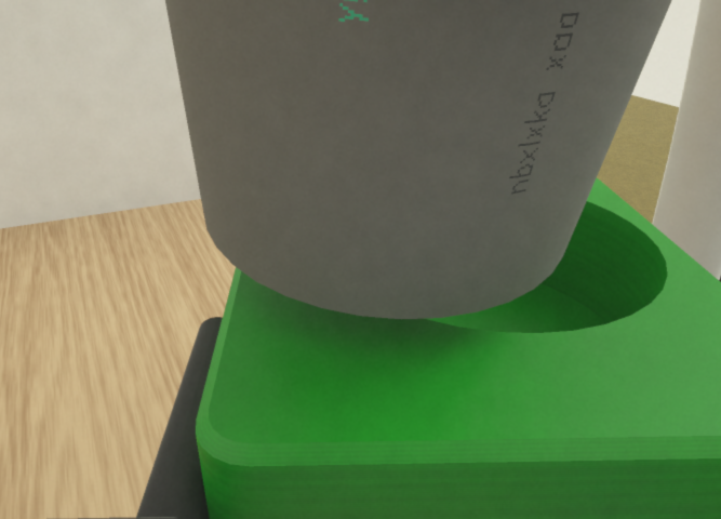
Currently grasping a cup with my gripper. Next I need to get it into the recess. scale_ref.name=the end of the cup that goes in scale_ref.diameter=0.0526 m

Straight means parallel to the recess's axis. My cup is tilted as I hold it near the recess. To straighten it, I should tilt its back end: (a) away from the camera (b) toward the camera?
a
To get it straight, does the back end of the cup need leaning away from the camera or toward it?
Away from the camera
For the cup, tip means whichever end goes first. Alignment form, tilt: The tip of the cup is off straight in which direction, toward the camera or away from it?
The tip is off straight by 7° away from the camera.
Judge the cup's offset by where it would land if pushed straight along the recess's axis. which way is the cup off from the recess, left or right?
left
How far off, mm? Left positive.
16.1 mm
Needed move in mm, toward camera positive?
-10.9 mm
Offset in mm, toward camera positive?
10.9 mm
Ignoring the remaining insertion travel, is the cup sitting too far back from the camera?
No.
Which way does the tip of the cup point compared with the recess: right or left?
Left
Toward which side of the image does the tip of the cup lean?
Left
